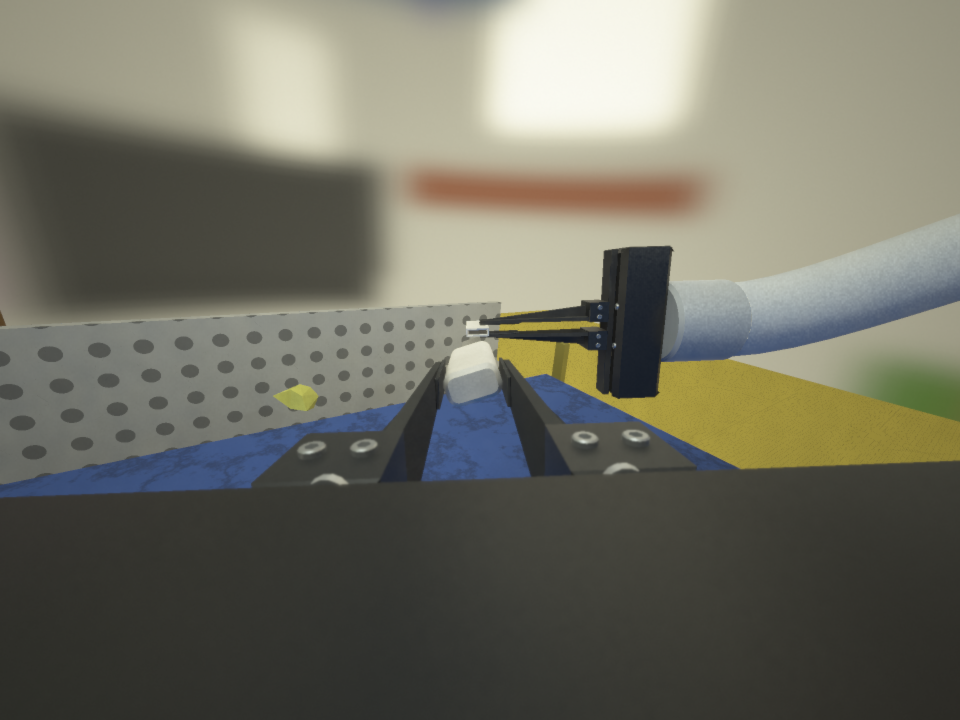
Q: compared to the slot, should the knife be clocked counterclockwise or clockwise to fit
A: clockwise
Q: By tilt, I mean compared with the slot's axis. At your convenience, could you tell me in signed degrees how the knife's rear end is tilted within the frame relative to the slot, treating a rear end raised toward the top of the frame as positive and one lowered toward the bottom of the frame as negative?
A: +3°
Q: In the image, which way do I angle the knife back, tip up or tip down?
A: Tip up
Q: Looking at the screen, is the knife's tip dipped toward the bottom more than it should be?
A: Yes
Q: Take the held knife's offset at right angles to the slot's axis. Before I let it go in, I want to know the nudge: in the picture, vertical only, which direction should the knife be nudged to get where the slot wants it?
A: Up
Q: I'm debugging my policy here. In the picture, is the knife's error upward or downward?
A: Downward
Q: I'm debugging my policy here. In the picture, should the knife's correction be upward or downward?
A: Upward
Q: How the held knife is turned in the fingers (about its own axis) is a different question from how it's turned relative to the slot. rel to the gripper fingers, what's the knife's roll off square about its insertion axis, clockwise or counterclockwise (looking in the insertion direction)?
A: counterclockwise
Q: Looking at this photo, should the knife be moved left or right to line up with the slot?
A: It should be moved right.
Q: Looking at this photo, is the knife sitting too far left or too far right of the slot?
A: It's sitting too far left.
